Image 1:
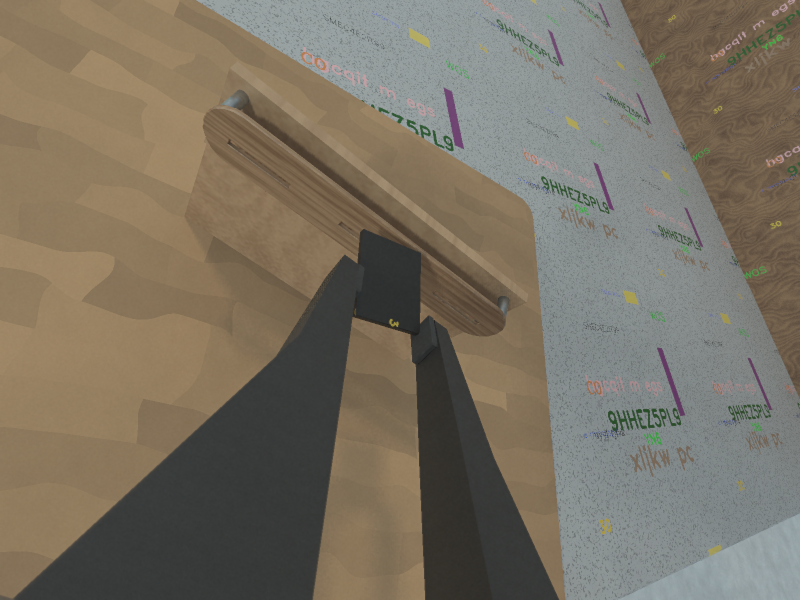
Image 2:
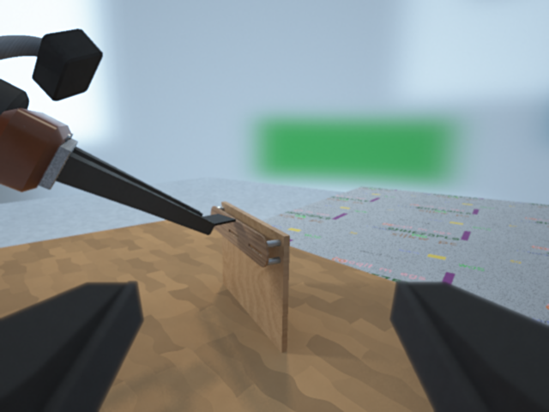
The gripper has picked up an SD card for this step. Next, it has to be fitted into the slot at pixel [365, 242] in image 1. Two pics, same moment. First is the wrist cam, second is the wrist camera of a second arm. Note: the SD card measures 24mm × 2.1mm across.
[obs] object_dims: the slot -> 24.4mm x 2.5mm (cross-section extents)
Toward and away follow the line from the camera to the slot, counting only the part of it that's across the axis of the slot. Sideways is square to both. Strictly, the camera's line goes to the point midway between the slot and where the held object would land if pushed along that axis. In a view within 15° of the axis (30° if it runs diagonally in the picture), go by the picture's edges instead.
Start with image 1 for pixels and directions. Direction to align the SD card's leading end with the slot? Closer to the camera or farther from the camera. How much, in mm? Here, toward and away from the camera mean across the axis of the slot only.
15 mm farther
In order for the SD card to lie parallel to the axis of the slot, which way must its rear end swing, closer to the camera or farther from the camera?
Closer
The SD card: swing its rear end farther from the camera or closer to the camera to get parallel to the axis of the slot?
Closer
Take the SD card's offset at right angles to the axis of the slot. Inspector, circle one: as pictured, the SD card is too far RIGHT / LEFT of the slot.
Right
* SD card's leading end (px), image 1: (391, 242)
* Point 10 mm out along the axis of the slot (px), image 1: (356, 260)
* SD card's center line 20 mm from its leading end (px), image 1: (389, 292)
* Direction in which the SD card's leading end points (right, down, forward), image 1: [0.03, -0.89, 0.46]
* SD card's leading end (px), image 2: (226, 217)
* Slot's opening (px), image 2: (233, 233)
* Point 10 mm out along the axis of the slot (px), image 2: (222, 235)
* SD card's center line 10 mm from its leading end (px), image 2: (217, 219)
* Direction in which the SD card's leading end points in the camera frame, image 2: [0.69, -0.13, 0.71]
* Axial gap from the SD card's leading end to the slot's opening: 7 mm
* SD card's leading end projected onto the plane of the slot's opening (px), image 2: (235, 216)
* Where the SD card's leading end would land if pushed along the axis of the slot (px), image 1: (398, 228)
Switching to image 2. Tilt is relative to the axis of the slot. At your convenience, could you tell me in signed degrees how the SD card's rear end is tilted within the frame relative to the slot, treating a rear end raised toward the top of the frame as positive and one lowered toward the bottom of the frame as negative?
-5°
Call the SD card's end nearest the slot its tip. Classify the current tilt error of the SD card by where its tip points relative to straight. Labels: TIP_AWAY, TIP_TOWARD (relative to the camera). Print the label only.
TIP_AWAY
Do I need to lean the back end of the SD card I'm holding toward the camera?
No.
